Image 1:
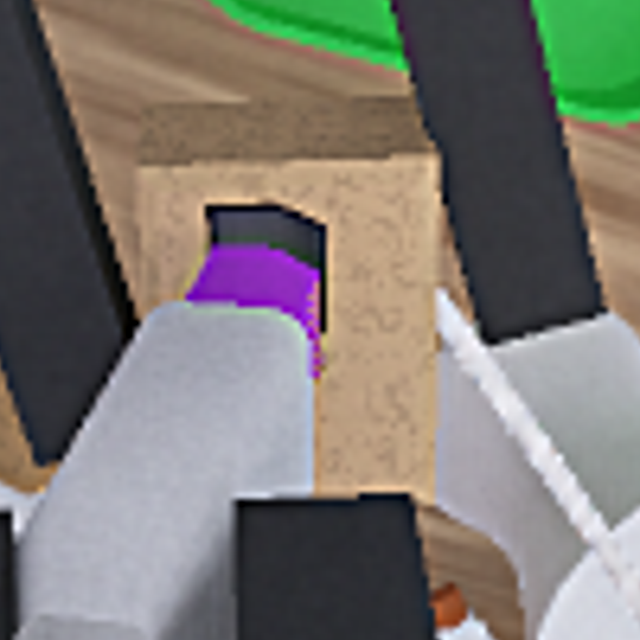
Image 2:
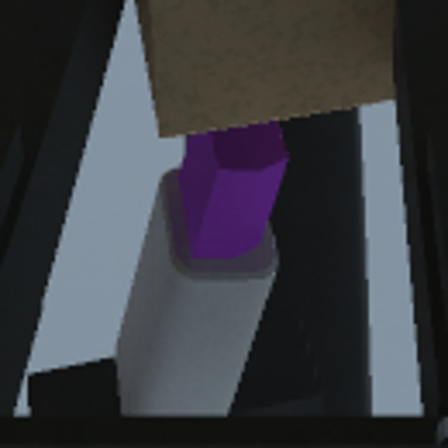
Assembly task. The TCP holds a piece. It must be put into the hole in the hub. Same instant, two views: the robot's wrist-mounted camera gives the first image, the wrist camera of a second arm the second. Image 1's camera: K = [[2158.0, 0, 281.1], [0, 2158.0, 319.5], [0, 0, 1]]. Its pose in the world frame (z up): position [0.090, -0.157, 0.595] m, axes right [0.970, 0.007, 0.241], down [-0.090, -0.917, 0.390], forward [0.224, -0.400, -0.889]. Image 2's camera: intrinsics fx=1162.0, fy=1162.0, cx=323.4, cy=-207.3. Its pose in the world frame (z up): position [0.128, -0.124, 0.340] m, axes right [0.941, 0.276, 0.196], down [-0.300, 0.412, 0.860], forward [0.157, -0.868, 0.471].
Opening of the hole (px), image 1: x=267, y=280
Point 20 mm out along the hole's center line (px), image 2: x=248, y=206
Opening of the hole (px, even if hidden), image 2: x=244, y=74
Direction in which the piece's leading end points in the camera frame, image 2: [0.25, -0.87, -0.42]
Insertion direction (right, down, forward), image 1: [-0.03, -0.40, 0.92]
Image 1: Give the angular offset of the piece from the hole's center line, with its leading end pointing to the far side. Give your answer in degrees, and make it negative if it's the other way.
-4
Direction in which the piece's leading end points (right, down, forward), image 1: [0.21, -0.46, 0.87]
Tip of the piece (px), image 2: x=245, y=127
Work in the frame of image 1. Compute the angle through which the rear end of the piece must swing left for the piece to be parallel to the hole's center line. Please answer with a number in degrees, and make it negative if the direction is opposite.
-14
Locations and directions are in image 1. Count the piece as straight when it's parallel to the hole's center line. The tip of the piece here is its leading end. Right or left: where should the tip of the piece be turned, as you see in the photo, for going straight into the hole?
left
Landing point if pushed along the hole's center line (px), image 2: x=244, y=74
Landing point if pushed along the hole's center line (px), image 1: x=267, y=280
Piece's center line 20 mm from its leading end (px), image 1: x=213, y=438
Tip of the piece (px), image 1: x=269, y=316
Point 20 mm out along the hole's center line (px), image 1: x=274, y=379
